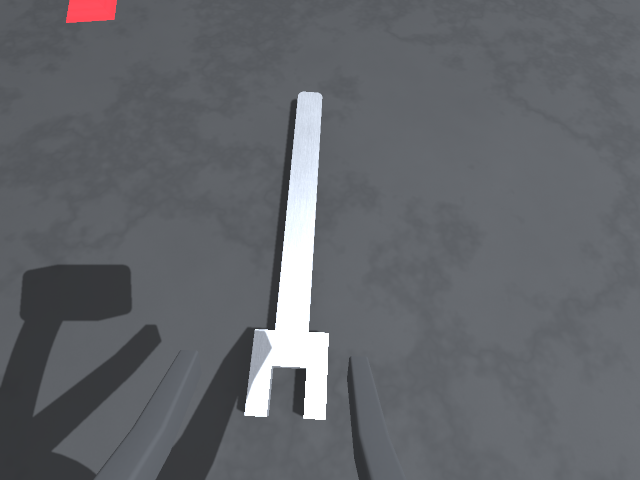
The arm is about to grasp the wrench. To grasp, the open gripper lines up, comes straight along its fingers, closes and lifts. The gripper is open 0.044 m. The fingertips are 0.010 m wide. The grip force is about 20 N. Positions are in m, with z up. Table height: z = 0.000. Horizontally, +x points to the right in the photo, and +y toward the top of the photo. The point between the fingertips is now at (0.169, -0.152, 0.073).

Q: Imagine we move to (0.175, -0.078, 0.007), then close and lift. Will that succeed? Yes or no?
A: Yes

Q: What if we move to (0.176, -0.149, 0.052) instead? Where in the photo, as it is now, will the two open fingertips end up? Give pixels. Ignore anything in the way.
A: (238, 358) and (360, 363)

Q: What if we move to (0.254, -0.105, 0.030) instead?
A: (421, 267) and (513, 271)

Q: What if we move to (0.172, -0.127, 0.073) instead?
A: (220, 282) and (355, 288)

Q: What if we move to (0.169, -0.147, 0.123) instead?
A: (121, 307) and (378, 317)
